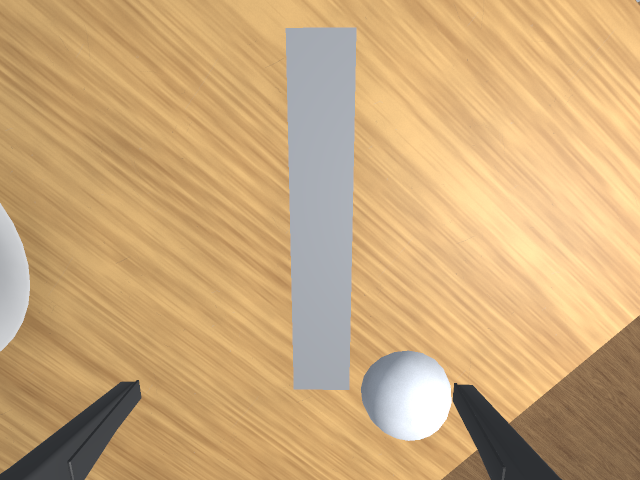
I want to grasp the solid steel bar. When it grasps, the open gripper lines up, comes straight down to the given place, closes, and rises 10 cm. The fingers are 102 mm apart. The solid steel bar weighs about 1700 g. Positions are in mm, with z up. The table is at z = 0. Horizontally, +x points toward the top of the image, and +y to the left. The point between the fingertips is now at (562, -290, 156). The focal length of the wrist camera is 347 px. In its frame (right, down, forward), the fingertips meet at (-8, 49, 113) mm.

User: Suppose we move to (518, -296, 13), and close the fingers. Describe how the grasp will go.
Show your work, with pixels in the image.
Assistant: Open fingertips: (254, 316) and (389, 317)
Their height above the table: 13 mm
Way in: clear.
The fingers overlap it by 7 mm from their tips.
Width at the pads: 42 mm
Once gripped, the pads press on it head-on.
Weight: about 1700 g
Center of mass: (321, 227), 68 mm horizontally from the middle of where it's gripped
That's more twist than the pads can resist.
Answer: It swings in the fingers, since they grip too far from its center of mass.

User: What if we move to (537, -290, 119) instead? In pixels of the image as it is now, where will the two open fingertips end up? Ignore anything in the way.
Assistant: (190, 382) and (418, 385)

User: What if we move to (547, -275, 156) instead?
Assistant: (102, 425) and (404, 428)

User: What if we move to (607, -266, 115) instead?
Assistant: (123, 227) and (369, 227)

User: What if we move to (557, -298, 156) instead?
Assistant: (165, 401) and (476, 404)

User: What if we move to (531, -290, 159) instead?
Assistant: (147, 472) and (447, 476)

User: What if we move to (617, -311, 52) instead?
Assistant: (258, 190) and (434, 190)

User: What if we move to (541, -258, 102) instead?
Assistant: (138, 354) and (344, 356)
